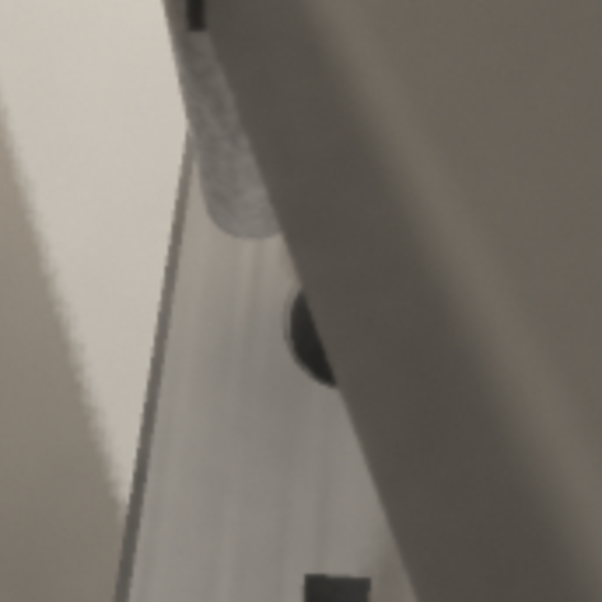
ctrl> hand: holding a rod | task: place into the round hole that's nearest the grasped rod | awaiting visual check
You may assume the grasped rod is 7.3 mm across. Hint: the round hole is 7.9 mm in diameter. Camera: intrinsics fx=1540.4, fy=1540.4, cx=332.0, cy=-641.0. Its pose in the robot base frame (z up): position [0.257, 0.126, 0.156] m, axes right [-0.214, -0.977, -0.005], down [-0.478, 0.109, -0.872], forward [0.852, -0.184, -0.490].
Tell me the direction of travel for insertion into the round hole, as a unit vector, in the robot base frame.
[0.00, 0.00, -1.00]
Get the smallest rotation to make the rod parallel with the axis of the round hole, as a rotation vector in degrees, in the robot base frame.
[5, -4, 0]
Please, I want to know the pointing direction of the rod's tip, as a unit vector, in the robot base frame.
[-0.07, -0.08, -0.99]
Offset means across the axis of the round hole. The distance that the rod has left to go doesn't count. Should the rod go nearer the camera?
Yes
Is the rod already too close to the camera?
No
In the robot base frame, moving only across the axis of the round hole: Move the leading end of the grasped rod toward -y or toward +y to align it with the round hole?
-y
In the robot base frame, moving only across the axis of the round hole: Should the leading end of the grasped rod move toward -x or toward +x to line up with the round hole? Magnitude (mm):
3.9 mm -x
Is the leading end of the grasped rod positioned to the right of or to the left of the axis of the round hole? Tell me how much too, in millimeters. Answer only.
5.6 mm left
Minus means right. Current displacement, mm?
5.6 mm
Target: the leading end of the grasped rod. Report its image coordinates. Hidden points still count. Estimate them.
(261, 196)
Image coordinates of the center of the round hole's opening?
(350, 318)
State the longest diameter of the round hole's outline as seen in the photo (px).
125
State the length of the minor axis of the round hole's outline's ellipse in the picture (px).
121
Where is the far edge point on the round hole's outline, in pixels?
(347, 257)
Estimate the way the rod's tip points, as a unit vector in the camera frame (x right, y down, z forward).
[0.10, 0.89, 0.44]
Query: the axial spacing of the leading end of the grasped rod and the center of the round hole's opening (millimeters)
8.8
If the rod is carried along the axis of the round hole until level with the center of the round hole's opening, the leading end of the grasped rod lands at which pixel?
(264, 275)
